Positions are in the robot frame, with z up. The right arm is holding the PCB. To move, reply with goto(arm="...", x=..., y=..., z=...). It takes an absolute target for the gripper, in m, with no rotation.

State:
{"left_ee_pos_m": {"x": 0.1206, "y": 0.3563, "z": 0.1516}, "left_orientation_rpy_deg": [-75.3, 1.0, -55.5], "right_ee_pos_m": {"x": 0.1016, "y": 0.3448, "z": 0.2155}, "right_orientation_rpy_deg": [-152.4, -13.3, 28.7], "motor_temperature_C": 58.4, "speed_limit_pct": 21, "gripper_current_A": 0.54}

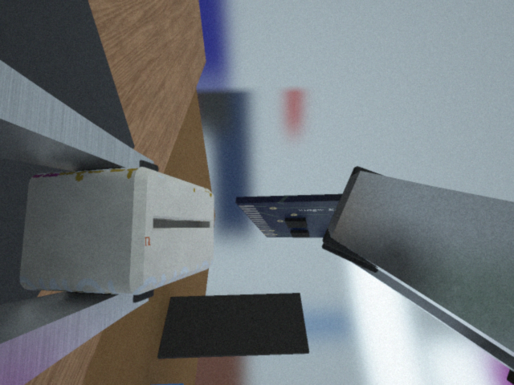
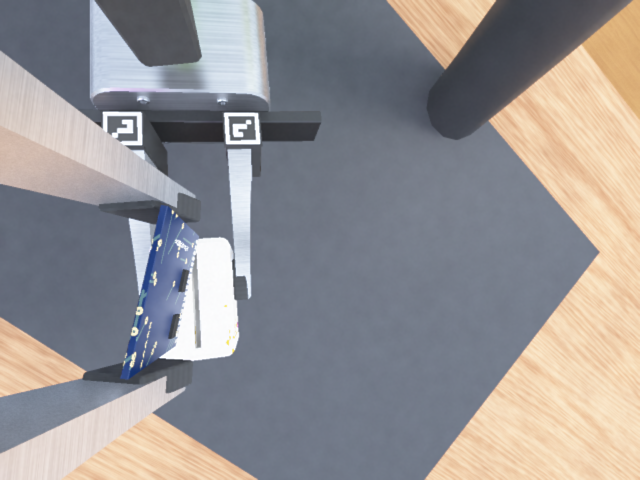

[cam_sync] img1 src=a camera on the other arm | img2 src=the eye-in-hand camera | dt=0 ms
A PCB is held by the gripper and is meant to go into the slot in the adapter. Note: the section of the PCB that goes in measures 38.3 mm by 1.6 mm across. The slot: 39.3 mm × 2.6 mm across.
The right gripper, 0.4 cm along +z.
goto(arm="right", x=0.1016, y=0.3448, z=0.2195)
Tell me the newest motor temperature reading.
58.4 C
